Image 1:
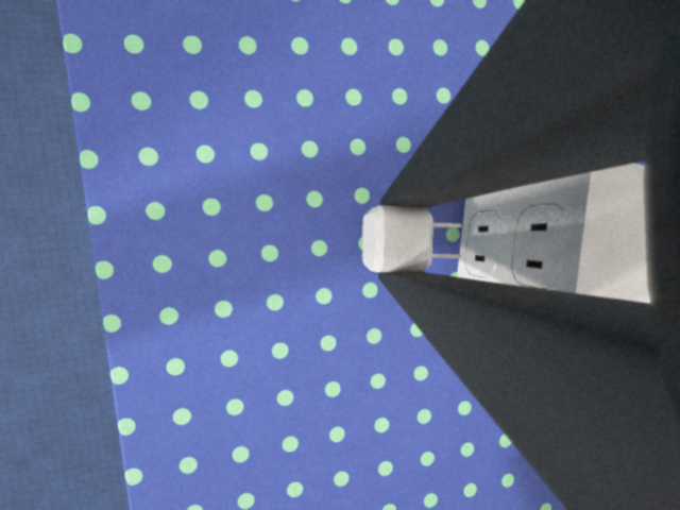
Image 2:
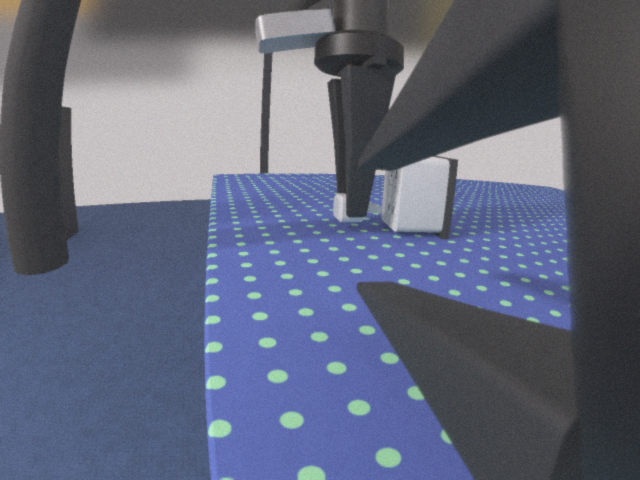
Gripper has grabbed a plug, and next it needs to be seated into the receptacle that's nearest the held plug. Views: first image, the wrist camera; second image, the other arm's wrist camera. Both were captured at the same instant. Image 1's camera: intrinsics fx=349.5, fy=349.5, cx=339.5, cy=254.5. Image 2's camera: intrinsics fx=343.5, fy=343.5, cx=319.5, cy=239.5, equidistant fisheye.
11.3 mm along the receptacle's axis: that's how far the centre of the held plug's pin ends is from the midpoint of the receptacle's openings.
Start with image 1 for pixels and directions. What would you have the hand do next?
Tilt the plug's rear end 4° toward the top of the picture, pivoting on its leading end. Then guide it straight in.
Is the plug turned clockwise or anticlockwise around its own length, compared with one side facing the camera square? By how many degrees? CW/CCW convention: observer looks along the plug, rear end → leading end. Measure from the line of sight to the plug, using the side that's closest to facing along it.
2° anticlockwise
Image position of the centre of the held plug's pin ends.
(457, 241)
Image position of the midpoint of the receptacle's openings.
(481, 243)
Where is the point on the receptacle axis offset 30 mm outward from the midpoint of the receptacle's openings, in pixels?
(416, 236)
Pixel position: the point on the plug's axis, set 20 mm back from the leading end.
(413, 240)
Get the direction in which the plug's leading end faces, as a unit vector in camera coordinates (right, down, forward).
[0.98, 0.01, 0.20]
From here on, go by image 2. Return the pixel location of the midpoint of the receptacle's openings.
(390, 208)
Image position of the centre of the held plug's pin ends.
(378, 208)
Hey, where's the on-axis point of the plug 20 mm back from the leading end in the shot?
(357, 207)
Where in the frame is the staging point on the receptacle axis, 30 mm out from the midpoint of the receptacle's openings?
(358, 207)
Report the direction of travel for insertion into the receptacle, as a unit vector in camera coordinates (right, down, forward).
[0.99, 0.01, 0.11]
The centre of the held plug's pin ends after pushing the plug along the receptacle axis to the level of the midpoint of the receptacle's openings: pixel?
(390, 208)
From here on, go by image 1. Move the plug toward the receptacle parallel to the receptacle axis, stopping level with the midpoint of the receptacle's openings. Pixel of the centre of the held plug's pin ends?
(481, 243)
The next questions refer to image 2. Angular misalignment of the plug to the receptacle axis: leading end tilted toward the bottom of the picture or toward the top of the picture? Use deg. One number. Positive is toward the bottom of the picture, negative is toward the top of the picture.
-1
